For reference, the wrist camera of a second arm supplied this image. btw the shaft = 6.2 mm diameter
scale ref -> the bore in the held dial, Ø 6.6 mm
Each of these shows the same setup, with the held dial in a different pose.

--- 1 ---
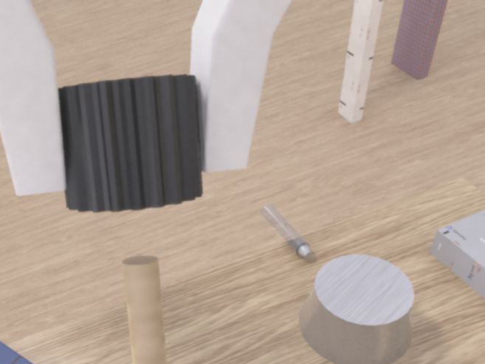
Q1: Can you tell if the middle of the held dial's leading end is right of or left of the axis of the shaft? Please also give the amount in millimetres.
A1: 0.0 mm
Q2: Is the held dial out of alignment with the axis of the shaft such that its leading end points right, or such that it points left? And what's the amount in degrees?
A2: 0°

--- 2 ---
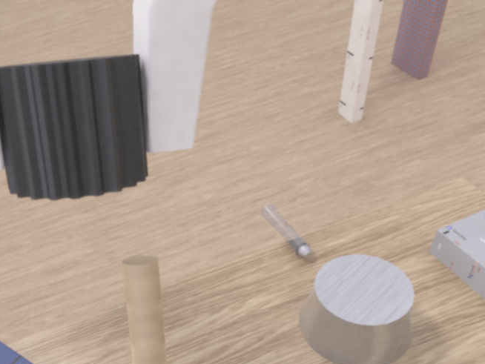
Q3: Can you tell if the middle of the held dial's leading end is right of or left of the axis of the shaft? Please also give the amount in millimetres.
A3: left, 8.9 mm
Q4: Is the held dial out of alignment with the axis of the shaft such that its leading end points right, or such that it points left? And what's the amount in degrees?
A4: 0°

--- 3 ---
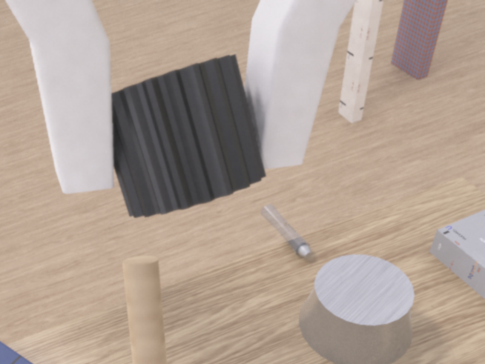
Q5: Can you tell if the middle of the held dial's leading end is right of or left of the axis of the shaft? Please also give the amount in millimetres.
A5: right, 10.2 mm
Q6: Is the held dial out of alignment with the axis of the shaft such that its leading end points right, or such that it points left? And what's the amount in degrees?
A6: right, 12°

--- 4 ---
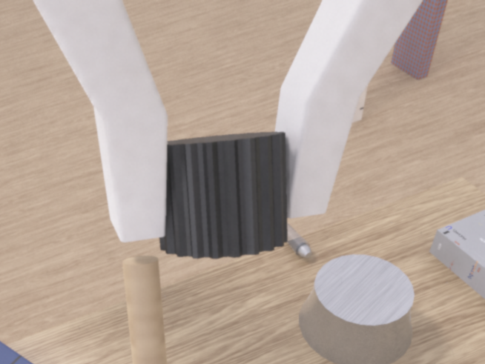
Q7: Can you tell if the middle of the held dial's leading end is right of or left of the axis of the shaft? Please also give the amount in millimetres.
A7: right, 14.7 mm
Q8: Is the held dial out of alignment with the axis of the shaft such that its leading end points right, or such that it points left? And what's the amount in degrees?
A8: 0°

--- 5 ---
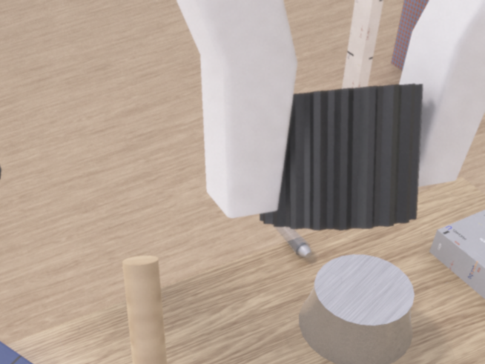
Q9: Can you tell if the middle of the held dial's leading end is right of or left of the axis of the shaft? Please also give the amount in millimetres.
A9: right, 31.7 mm
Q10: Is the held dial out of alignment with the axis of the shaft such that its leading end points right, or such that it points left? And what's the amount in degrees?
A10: left, 1°
